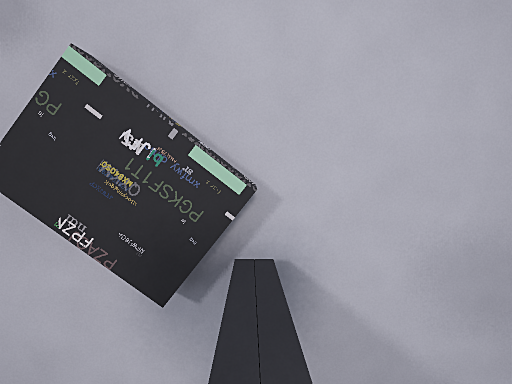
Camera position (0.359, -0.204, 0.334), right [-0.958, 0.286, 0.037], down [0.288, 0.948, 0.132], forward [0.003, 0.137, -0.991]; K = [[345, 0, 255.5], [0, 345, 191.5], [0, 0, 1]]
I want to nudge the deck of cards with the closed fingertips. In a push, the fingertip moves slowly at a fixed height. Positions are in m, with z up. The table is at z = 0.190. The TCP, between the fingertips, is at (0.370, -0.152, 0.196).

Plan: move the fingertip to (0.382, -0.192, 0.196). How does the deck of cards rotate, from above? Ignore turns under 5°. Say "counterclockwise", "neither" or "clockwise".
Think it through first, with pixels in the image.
The push goes from (253, 272) to (195, 189).
In the image, it goes mostly up.
The center of mass is at (126, 180).
The push's line passes right of the center of mass.
Pushing up, right of the center of mass, turns it counterclockwise.
Answer: counterclockwise

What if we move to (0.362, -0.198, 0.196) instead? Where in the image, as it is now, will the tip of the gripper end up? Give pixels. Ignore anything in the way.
(239, 160)

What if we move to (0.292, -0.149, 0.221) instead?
(473, 243)

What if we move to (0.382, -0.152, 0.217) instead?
(223, 304)
